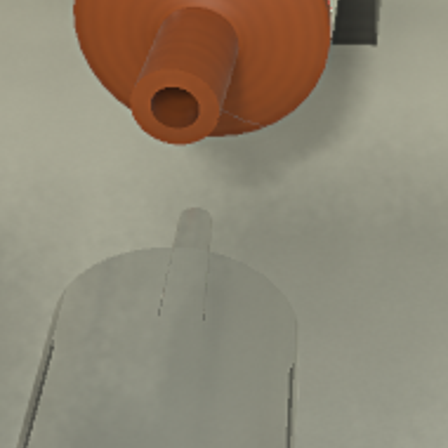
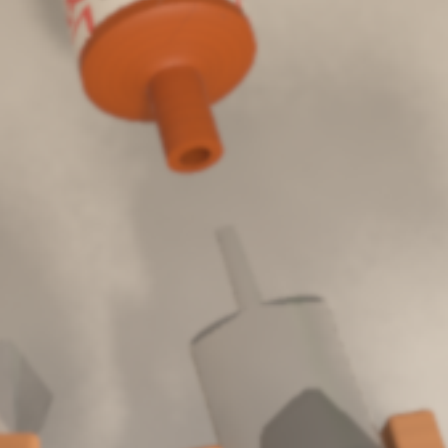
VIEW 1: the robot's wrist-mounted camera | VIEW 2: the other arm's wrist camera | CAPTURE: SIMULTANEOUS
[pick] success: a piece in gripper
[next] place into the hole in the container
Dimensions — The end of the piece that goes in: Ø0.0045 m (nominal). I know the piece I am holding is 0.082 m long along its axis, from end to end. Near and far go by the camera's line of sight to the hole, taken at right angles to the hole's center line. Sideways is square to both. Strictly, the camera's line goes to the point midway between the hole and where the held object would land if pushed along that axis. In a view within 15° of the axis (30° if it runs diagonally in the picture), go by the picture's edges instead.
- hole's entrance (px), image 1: [175, 107]
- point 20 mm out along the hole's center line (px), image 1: [138, 209]
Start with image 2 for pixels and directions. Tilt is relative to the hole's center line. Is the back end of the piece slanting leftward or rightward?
It slants rightward.
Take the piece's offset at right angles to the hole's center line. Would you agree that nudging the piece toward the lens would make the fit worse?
No
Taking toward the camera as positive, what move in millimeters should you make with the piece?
8.8 mm
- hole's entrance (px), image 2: [195, 156]
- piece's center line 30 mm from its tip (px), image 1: [163, 434]
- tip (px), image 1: [195, 220]
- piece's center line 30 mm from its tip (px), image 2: [283, 398]
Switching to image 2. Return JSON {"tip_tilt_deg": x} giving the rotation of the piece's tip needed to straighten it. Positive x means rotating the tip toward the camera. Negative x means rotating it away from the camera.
{"tip_tilt_deg": -5}
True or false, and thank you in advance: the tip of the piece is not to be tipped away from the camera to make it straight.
False
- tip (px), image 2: [225, 229]
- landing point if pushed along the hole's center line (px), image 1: [210, 168]
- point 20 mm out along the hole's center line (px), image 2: [224, 260]
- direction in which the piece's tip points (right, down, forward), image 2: [-0.27, -0.85, 0.45]
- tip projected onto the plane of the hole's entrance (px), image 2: [210, 180]
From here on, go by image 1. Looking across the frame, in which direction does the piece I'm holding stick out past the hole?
To the right.
